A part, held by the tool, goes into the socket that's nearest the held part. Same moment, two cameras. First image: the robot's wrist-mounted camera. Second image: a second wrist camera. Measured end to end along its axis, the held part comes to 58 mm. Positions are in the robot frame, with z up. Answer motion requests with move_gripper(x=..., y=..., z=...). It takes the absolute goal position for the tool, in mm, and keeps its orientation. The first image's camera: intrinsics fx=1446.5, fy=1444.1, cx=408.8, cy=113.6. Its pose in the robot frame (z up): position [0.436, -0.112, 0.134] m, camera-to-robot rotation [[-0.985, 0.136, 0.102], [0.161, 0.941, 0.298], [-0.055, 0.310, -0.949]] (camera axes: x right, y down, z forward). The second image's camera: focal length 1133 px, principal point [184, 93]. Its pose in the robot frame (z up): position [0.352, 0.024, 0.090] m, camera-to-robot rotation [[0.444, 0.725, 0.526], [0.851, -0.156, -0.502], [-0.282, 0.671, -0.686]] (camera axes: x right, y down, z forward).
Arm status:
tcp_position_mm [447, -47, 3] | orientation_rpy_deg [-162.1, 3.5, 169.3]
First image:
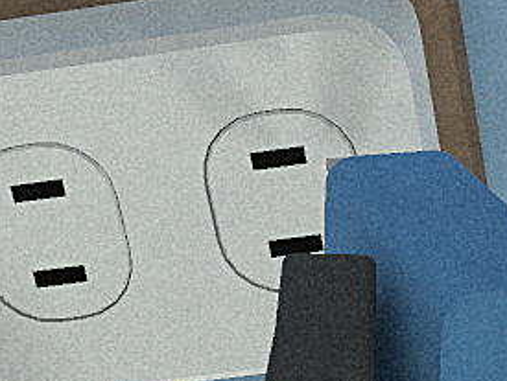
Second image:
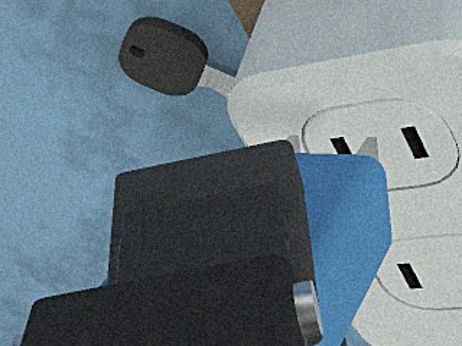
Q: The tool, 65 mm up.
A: move_gripper(x=447, y=-47, z=68)
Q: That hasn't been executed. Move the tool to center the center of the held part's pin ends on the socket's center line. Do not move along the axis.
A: move_gripper(x=457, y=-45, z=3)
